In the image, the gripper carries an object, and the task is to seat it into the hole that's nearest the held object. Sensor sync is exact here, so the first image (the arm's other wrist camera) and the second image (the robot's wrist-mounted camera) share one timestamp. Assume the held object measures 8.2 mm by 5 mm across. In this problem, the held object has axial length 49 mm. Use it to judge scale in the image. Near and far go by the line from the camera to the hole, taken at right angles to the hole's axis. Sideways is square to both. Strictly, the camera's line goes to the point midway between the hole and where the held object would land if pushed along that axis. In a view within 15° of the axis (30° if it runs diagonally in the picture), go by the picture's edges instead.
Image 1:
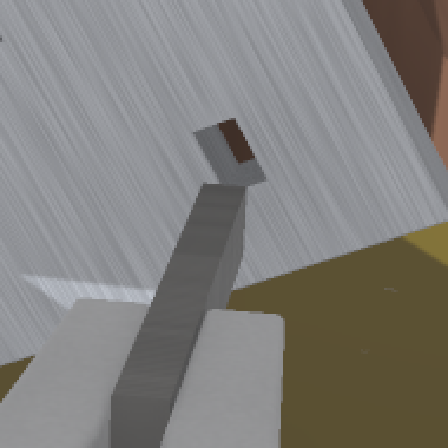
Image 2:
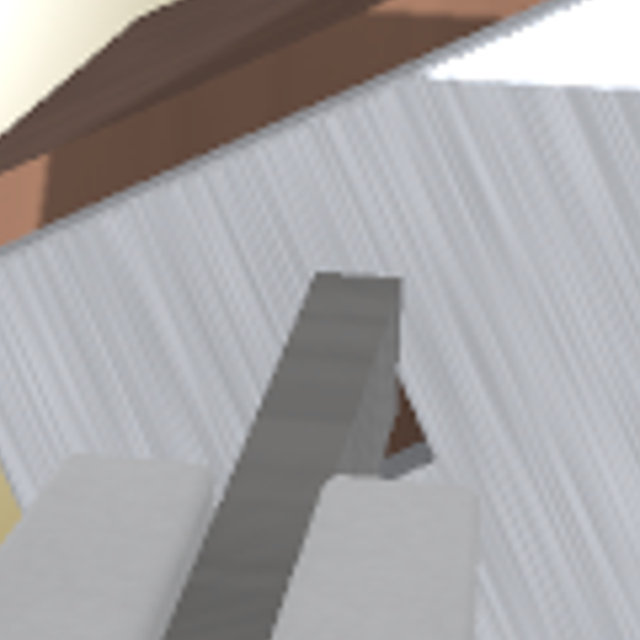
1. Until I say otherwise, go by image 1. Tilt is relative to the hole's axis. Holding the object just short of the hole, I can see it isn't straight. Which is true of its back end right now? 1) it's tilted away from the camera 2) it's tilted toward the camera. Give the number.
2
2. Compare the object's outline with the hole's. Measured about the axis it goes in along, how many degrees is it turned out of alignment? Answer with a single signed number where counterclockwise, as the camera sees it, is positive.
-28 degrees
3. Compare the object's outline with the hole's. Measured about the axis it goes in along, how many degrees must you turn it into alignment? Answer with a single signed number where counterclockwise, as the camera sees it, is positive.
+28 degrees
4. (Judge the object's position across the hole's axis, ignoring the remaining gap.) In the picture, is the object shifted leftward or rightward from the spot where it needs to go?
It's shifted rightward.
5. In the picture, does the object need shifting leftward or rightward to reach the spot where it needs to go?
It needs shifting leftward.
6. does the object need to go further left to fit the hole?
yes
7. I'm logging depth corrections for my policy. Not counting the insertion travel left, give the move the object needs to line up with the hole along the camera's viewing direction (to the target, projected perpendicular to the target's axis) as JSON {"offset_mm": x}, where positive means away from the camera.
{"offset_mm": -5}
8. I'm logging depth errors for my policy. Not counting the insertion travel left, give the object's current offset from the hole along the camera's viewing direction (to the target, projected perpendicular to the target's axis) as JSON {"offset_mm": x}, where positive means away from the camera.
{"offset_mm": 5}
